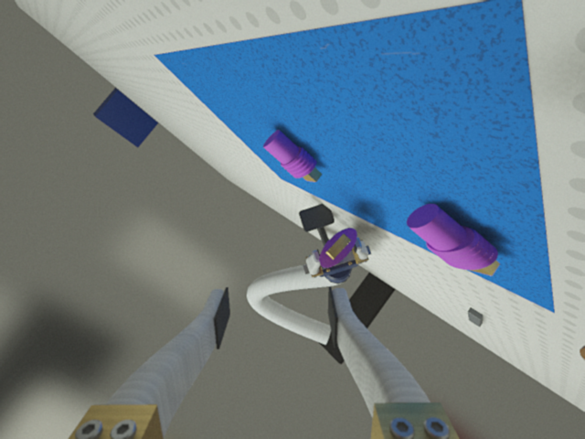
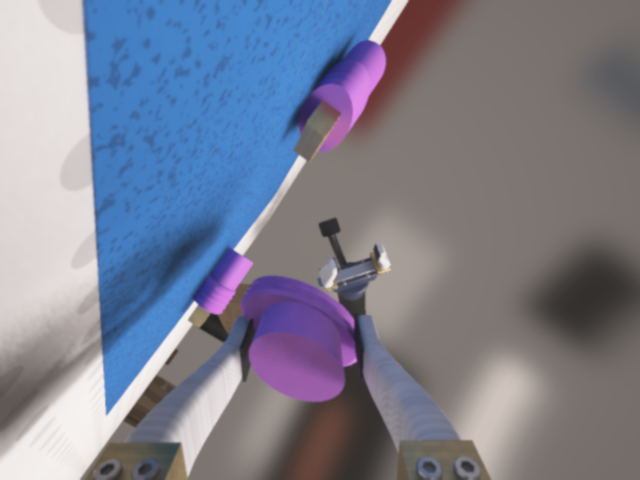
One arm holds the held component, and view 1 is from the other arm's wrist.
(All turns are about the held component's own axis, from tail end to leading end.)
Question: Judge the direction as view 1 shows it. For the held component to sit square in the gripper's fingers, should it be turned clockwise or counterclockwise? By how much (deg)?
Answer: Clockwise, 30°

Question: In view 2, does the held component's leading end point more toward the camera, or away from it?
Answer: Away
